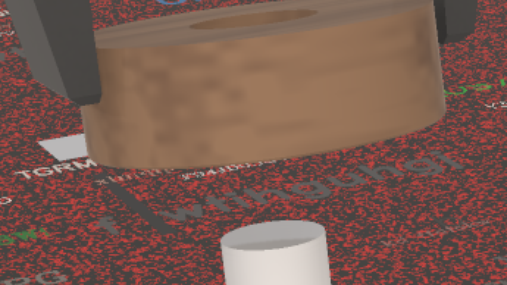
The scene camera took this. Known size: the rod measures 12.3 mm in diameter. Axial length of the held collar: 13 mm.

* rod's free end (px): (272, 235)
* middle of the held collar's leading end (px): (269, 133)
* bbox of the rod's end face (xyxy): [220, 220, 324, 250]
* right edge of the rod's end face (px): (324, 229)
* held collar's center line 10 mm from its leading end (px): (257, 47)
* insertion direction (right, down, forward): [0.06, 0.96, 0.28]
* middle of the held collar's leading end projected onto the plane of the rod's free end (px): (282, 241)
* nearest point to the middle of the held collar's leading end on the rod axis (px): (260, 127)
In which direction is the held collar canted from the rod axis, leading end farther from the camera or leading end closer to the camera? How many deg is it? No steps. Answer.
closer, 4°
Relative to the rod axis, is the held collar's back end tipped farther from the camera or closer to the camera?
farther
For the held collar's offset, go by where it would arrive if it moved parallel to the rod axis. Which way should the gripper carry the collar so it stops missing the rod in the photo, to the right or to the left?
It should carry it to the left.
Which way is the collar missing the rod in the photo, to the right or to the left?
It's missing it to the right.
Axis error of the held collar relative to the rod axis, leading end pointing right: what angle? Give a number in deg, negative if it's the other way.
1
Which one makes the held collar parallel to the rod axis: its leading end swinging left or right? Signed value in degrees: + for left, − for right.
1
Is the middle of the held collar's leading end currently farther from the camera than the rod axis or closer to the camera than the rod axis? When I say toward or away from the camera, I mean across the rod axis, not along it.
closer
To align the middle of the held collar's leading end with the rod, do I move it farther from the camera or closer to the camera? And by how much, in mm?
farther, 3.2 mm
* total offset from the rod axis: 3.3 mm
